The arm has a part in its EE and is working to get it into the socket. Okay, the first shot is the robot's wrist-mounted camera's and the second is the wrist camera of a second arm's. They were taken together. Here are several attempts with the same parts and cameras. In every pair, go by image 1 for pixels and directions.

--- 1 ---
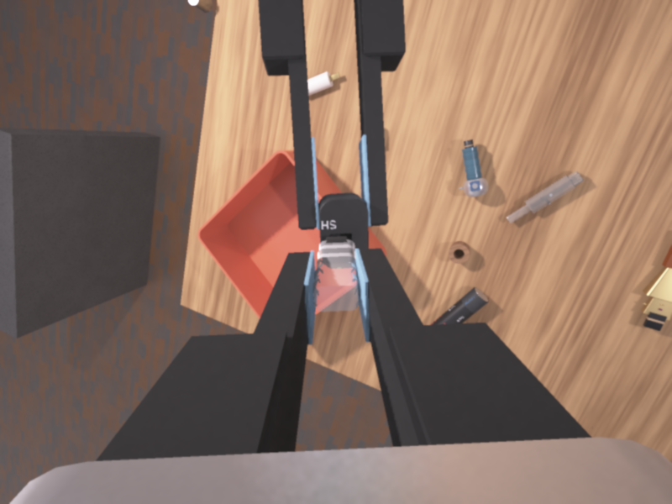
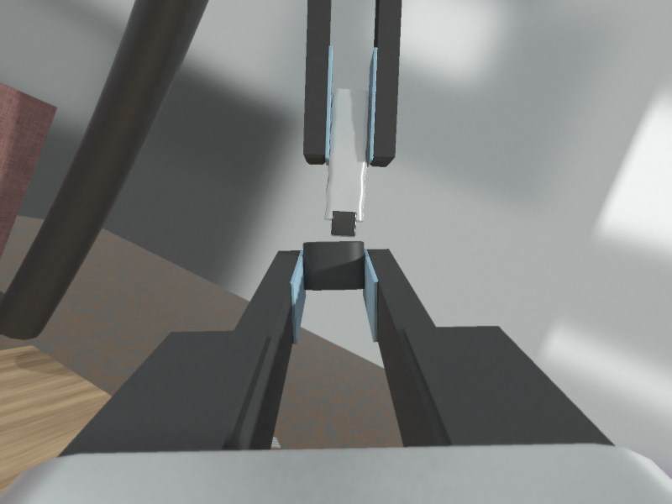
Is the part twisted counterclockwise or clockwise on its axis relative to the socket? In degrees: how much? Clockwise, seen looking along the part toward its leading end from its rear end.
0°
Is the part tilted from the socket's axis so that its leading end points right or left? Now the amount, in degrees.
right, 4°
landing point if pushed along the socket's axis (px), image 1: (336, 244)
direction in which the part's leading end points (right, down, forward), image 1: [0.01, -0.30, 0.95]

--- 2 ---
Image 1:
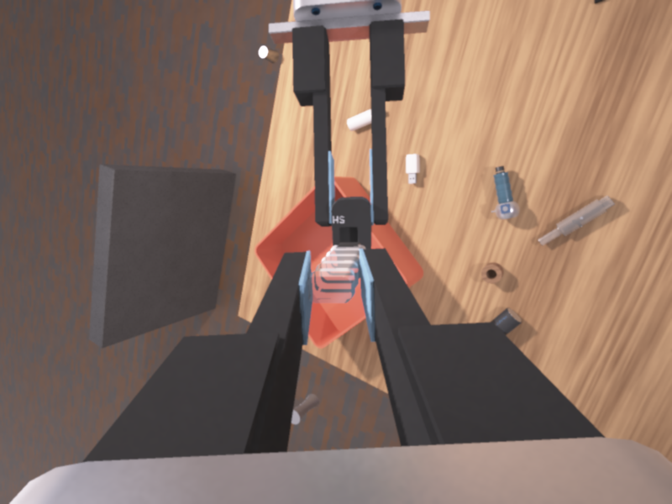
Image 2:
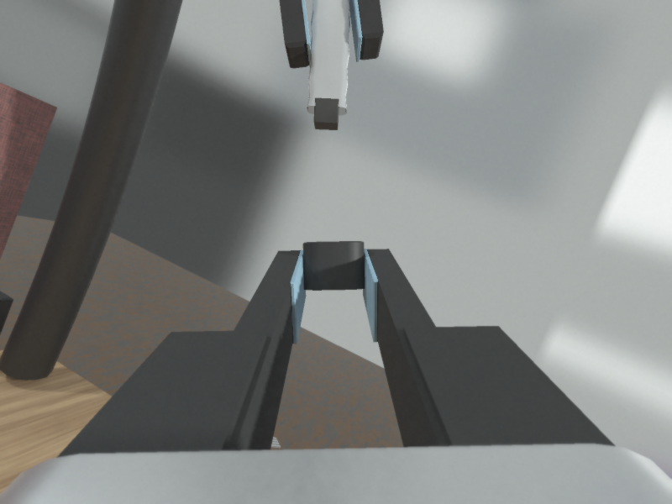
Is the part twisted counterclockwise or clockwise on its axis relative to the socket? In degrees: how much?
0°
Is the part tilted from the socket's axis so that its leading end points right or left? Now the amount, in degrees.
right, 3°
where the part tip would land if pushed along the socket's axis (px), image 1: (355, 235)
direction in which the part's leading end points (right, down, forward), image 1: [0.15, -0.21, 0.97]
